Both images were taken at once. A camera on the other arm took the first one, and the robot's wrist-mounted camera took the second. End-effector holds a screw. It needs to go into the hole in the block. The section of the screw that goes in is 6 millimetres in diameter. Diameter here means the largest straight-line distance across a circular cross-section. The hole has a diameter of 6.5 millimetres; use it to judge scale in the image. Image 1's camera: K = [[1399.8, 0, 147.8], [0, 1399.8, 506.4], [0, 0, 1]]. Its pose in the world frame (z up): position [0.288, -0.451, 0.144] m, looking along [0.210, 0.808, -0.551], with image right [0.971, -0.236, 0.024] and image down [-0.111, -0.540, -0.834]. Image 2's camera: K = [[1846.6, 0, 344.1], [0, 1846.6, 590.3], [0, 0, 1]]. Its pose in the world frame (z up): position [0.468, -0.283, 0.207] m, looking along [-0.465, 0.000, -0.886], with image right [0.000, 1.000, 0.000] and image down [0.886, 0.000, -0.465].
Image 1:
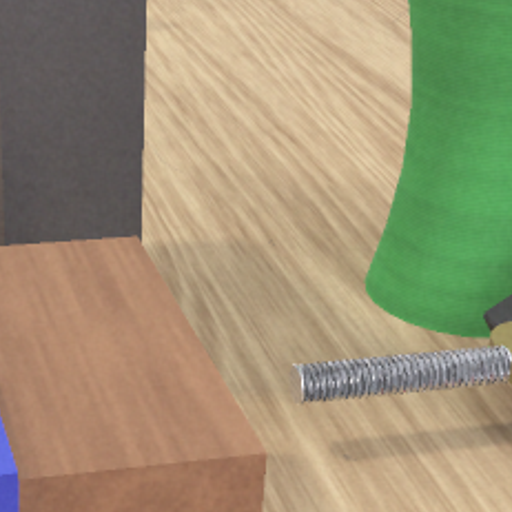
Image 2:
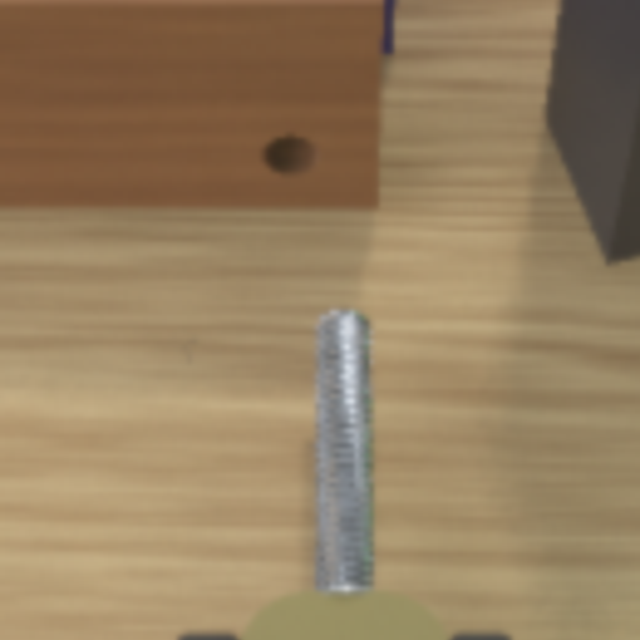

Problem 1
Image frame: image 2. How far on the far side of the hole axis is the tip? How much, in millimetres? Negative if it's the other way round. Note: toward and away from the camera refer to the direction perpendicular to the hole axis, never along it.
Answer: -0.2
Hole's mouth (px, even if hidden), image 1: [150, 421]
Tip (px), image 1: [295, 384]
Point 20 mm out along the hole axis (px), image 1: [288, 407]
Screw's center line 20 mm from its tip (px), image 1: [423, 372]
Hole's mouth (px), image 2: [291, 156]
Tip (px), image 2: [344, 324]
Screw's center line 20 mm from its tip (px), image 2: [344, 487]
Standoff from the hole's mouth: 23.0 mm
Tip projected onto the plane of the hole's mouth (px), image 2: [344, 155]
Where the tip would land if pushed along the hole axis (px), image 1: [140, 399]
